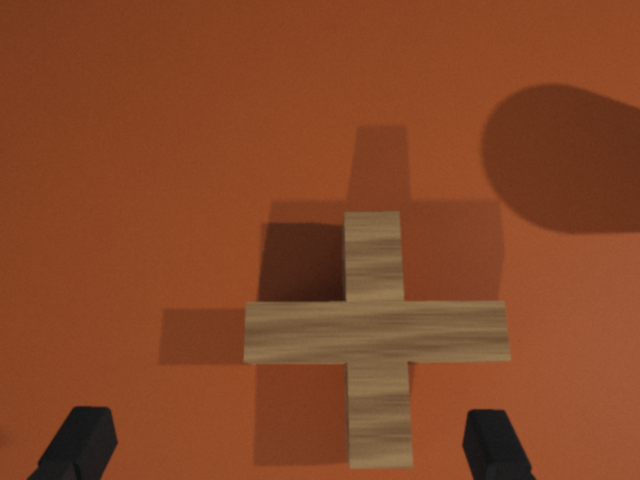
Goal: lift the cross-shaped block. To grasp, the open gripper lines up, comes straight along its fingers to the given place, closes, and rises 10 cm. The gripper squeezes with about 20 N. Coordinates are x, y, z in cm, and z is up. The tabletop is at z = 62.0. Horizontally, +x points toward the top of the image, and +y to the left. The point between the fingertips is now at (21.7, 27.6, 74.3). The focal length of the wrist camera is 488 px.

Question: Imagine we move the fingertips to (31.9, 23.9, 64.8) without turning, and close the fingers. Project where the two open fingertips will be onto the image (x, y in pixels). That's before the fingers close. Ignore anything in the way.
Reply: (278, 205) and (466, 206)

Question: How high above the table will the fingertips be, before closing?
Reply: 2.8 cm

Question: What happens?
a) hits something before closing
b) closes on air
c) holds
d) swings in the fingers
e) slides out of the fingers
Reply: c

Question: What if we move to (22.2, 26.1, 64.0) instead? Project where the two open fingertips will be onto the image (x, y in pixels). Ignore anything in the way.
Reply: (229, 397) and (432, 399)

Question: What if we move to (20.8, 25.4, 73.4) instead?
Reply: (196, 458) and (530, 460)

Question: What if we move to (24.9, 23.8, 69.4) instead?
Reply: (269, 330) and (517, 332)

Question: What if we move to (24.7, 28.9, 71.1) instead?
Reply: (121, 330) and (394, 332)

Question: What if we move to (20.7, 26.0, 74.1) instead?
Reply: (168, 464) and (521, 467)

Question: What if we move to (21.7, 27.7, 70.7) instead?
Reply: (152, 416) and (432, 418)

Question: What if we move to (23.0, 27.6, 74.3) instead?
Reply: (120, 378) and (460, 380)
